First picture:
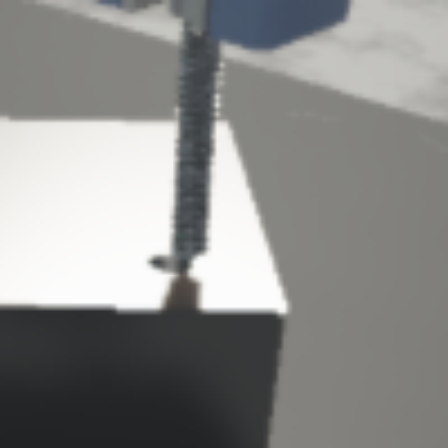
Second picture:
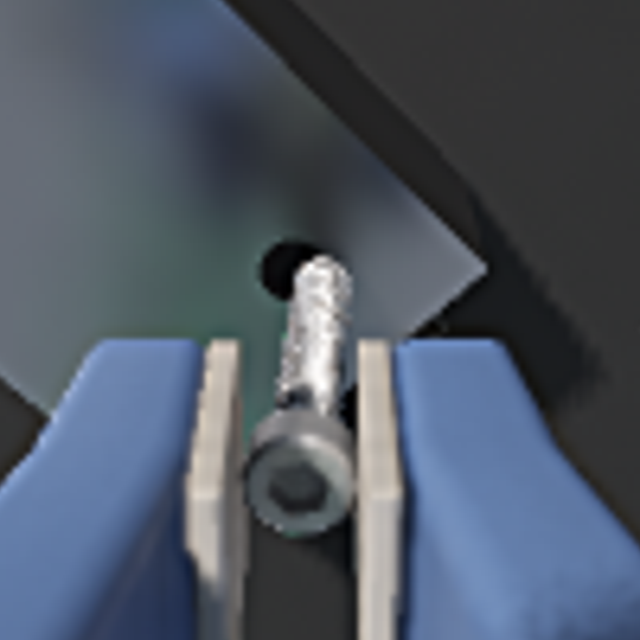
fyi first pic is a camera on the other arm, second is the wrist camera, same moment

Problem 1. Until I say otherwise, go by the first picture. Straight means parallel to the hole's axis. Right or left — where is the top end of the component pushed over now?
It is pushed over to the left.
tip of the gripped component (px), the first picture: [188, 251]
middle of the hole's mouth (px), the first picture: [170, 263]
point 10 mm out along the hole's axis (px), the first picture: [176, 201]
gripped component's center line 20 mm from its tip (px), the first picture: [196, 122]
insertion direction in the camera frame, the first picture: [0.02, 0.87, 0.49]
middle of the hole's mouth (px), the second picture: [293, 271]
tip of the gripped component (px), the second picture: [323, 284]
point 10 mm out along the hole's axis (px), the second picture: [291, 310]
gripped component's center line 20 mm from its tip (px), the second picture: [313, 370]
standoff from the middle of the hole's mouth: 3 mm
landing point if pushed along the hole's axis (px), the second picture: [323, 272]
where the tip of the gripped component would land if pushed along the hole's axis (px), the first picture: [186, 270]
